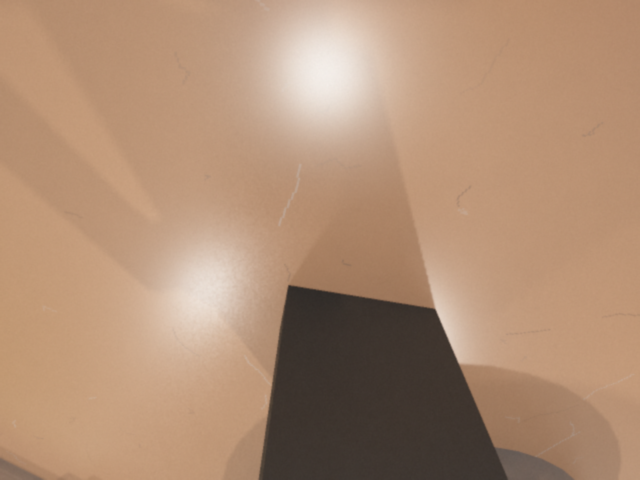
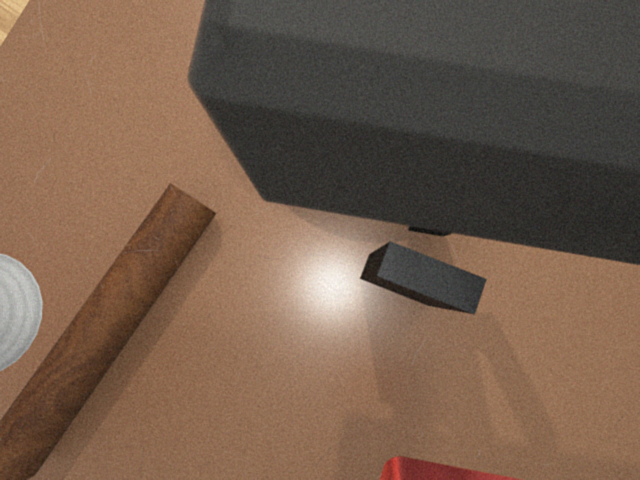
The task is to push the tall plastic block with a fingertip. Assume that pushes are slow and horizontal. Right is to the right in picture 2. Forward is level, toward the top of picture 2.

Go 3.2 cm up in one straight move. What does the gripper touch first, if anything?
Nothing
